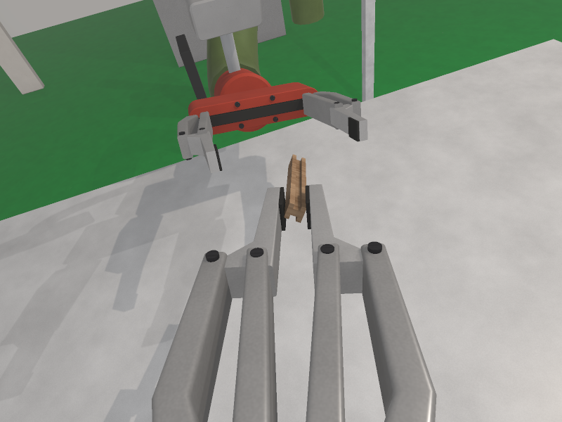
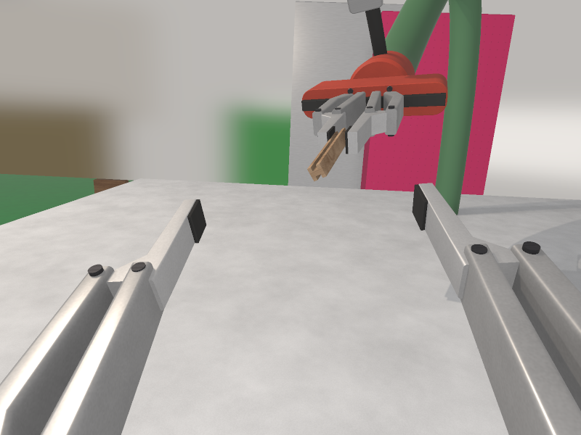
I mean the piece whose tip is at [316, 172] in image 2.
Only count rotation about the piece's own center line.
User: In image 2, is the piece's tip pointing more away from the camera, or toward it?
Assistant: Toward
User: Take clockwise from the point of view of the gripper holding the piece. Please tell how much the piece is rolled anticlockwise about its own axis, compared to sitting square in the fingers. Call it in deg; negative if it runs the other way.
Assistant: -24
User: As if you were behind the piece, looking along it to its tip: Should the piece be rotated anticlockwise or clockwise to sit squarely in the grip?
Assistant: Anticlockwise
